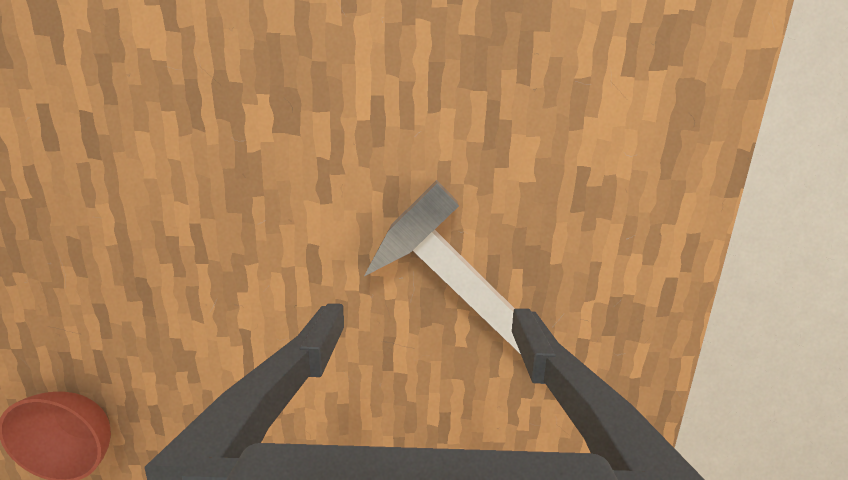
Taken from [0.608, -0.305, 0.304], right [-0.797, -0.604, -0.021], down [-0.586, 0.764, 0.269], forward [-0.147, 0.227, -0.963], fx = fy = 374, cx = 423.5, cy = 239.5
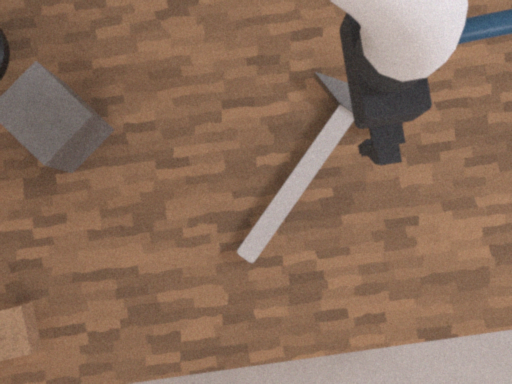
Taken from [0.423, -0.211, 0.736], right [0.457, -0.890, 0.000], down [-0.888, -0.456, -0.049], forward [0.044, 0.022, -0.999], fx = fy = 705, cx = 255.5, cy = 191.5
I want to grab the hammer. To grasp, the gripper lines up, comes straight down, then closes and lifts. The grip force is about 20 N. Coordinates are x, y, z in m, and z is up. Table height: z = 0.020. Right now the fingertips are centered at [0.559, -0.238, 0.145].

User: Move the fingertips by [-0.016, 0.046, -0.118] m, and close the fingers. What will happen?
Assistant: A finger hits the hammer on the way in.

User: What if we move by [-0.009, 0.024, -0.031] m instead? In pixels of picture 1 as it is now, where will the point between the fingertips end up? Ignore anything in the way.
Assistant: [415, 331]

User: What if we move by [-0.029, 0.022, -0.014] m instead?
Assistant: [447, 365]
